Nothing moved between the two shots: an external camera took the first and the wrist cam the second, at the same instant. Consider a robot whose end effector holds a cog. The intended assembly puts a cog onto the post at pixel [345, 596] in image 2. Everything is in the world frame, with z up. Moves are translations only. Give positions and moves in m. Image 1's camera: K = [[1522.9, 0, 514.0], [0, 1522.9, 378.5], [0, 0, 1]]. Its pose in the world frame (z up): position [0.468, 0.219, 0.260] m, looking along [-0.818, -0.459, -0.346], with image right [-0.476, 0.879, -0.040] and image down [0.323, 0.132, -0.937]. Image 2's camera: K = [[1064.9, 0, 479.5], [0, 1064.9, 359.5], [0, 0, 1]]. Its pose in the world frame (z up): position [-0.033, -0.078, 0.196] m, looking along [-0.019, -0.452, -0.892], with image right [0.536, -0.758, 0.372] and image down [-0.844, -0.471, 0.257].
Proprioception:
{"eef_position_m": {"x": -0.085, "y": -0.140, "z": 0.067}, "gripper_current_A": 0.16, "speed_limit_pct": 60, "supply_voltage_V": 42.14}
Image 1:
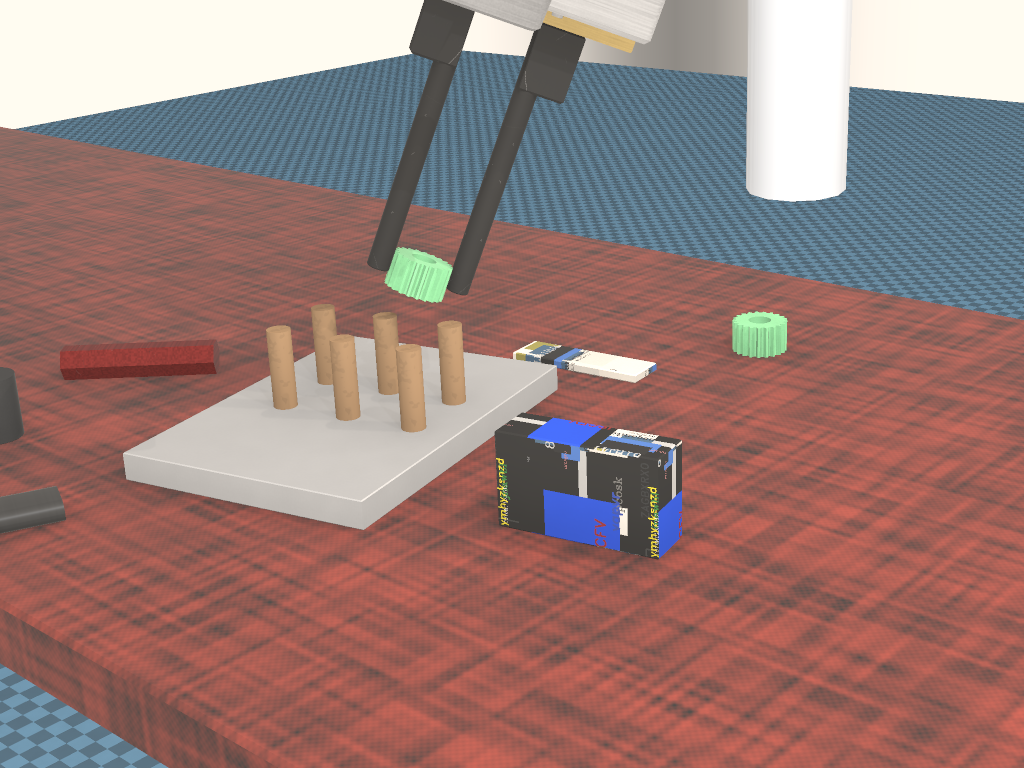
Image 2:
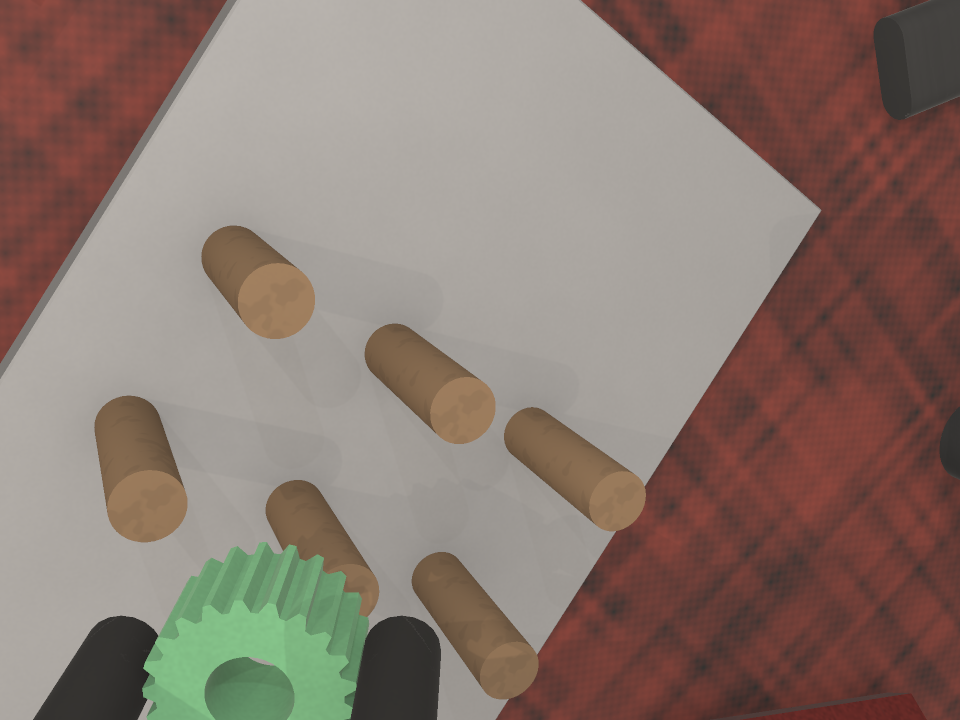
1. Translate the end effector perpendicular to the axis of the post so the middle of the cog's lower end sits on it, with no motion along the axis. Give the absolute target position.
{"x": -0.080, "y": -0.153, "z": 0.067}

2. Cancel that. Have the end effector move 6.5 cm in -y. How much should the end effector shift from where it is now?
{"x": 0.000, "y": -0.065, "z": 0.000}
